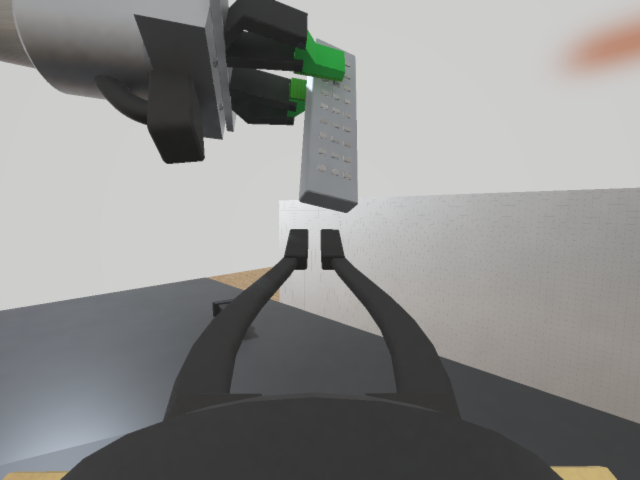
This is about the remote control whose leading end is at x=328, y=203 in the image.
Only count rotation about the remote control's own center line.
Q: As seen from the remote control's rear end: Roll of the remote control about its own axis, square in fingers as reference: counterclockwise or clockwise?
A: counterclockwise
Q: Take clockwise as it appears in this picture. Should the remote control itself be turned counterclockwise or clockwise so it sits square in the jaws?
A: counterclockwise
